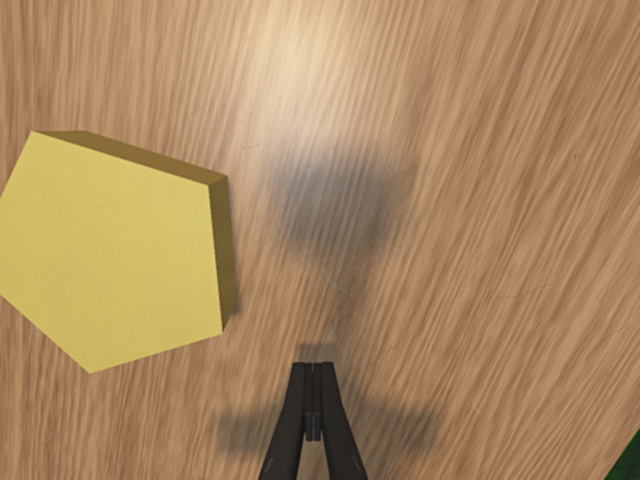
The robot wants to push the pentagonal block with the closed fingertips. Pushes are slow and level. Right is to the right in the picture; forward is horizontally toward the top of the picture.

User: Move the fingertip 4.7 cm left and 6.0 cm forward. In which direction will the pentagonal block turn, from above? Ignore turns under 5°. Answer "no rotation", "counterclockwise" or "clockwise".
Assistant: counterclockwise
